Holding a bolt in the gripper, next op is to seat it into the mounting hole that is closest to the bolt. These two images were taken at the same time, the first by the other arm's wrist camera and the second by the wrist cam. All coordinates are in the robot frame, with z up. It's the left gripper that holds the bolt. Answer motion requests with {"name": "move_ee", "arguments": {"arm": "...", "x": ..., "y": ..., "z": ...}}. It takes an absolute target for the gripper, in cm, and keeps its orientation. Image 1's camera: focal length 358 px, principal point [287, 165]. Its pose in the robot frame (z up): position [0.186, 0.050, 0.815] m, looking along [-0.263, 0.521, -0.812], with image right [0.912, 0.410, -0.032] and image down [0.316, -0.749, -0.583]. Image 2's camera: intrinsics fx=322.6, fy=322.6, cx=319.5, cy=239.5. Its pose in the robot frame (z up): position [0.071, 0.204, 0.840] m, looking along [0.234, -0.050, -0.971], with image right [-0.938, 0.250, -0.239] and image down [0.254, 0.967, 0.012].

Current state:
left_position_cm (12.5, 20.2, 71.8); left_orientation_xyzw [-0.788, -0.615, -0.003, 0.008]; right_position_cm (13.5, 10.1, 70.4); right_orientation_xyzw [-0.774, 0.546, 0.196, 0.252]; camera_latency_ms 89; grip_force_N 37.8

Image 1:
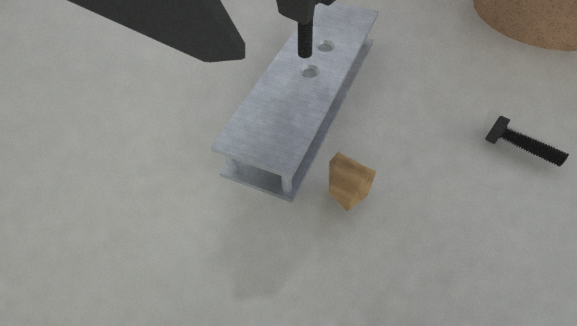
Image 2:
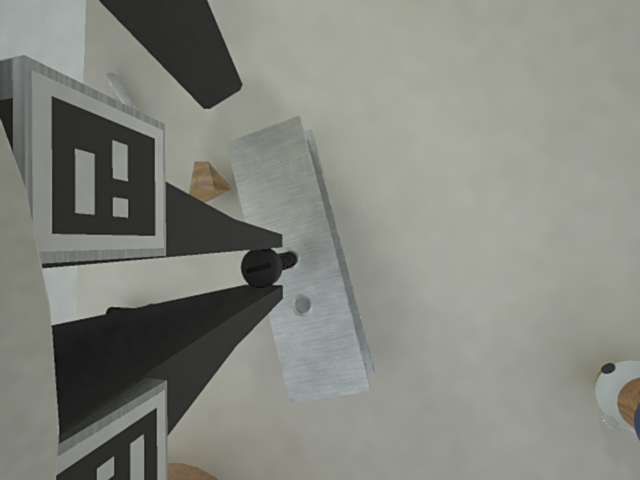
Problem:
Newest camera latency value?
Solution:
89 ms

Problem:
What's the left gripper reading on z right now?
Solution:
71.8

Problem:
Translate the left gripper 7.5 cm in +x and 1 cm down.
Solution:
{"name": "move_ee", "arguments": {"arm": "left", "x": 20.0, "y": 20.2, "z": 70.8}}
